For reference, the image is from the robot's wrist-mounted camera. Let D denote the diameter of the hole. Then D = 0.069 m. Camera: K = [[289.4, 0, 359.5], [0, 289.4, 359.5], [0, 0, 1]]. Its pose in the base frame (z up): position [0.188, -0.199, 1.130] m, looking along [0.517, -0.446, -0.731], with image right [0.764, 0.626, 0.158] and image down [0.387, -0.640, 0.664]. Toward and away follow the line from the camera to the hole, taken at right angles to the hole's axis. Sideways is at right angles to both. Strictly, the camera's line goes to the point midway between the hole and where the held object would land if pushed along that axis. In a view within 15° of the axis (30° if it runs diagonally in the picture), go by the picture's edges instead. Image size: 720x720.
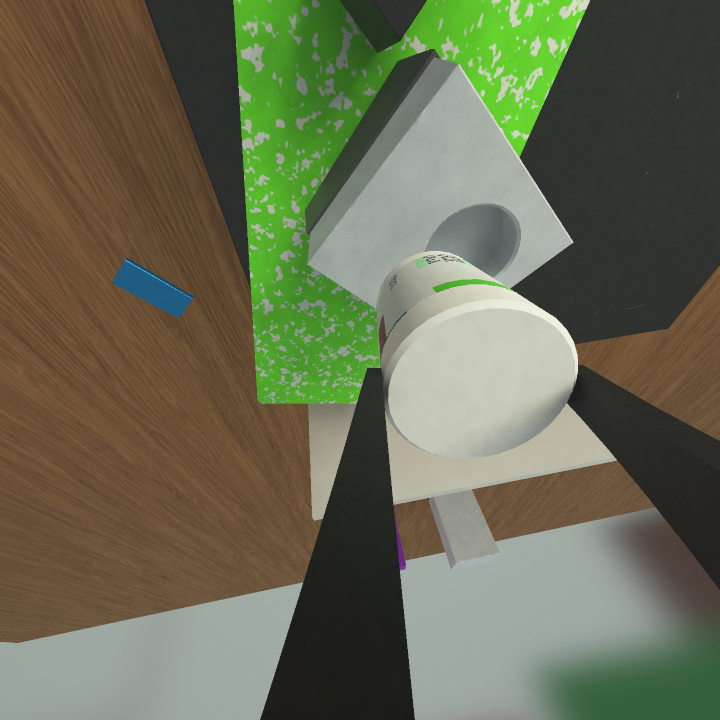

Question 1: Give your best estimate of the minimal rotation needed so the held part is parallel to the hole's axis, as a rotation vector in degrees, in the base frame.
[12, 17, 2]
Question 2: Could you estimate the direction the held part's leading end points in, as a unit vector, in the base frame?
[0.29, -0.06, -0.96]
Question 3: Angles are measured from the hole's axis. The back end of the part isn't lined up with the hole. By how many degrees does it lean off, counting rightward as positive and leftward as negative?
+6°
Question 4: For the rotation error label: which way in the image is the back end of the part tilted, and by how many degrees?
Right, 6°
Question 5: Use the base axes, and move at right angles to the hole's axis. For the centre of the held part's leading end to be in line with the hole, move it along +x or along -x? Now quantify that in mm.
+x, 31.5 mm
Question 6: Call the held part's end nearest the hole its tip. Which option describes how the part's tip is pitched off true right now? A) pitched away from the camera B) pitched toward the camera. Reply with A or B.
A
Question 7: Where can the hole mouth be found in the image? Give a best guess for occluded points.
(469, 255)
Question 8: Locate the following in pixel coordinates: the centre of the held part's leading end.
(428, 305)
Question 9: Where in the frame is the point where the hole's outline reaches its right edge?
(517, 228)
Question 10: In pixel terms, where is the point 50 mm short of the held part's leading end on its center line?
(447, 339)
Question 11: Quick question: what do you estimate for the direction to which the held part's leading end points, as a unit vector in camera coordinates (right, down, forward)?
[0.03, -0.48, 0.87]
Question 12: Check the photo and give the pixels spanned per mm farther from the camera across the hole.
1.1
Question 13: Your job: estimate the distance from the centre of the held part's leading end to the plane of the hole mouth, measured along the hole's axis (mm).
54.1 mm
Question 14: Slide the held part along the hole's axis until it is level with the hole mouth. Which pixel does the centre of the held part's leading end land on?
(412, 260)
